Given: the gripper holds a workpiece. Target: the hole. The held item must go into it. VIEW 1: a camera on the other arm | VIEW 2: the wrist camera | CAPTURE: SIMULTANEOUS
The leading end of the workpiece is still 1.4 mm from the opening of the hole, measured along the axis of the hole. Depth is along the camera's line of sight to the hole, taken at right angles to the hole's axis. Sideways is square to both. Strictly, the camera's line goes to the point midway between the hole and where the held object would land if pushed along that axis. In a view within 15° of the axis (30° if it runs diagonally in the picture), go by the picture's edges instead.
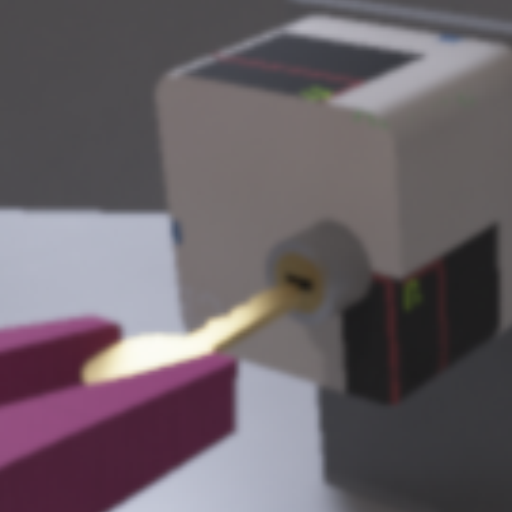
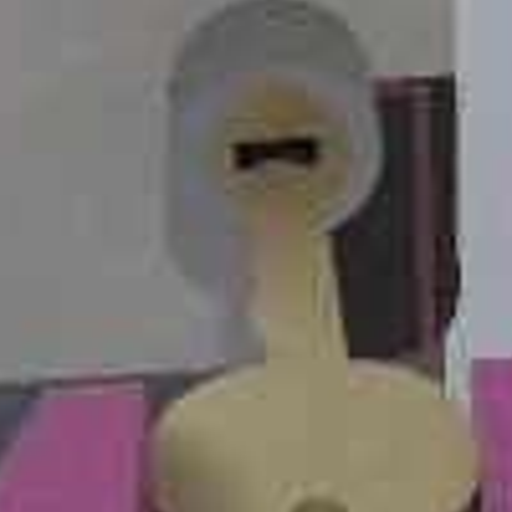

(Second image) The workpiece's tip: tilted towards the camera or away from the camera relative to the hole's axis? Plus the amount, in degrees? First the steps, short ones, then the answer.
If it were straight, the workpiece would be seen about 31° from end-on
It's seen about 31° from end-on
Its rear end leans 31 - 31 = 0°
Answer: 0°

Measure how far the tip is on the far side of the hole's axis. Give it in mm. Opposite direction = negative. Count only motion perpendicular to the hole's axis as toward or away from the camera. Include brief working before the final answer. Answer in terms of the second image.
The second image: tip at (277, 173), hole at (277, 154)
The first image: tip at (295, 290), hole at (299, 283)
Let g be the gap along the axis, d the offset away from the second image's camera, and s the offset to the right in the second image
s ≈ -0.1 mm
In the second image it looks 1.6 mm out along the axis: 0.5 g + 0.87 d = 1.6
In the first image it looks 1.5 mm out along the axis: 0.73 g + 0.37 d - 0.58 s = 1.5
Solving: g = 1.5 mm, d = 1.0 mm
Answer: 1.0

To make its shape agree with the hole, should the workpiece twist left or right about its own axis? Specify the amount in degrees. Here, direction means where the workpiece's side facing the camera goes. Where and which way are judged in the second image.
1° right
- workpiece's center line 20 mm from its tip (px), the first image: (229, 329)
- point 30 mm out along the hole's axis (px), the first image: (197, 340)
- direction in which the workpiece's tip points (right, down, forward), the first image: [0.59, -0.38, 0.71]
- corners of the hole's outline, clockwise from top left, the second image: (233, 142), (318, 136), (319, 165), (235, 171)
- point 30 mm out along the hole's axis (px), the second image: (294, 355)
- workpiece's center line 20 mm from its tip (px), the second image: (293, 303)
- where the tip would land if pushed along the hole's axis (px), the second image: (276, 164)
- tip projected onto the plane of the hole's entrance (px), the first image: (299, 287)
